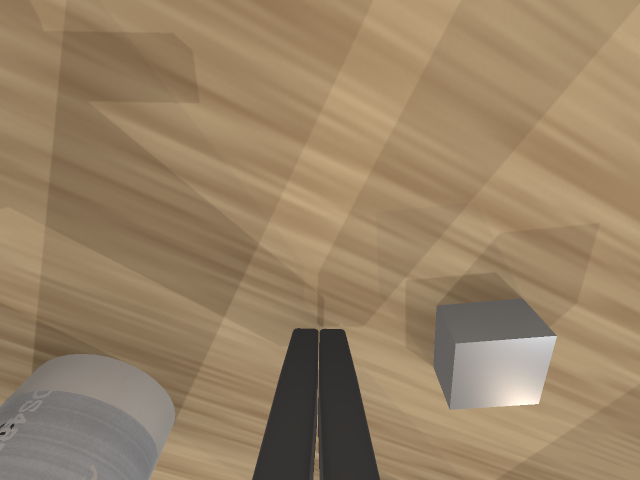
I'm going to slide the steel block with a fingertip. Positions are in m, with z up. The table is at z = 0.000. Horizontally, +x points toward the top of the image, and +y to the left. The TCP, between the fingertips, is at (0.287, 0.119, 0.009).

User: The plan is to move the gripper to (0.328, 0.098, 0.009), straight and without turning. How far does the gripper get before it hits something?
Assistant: All the way

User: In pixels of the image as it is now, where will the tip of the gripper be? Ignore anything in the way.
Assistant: (404, 234)

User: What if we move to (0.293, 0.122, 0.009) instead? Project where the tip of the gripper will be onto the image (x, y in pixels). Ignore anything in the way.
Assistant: (310, 339)

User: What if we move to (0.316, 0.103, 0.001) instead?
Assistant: (375, 259)
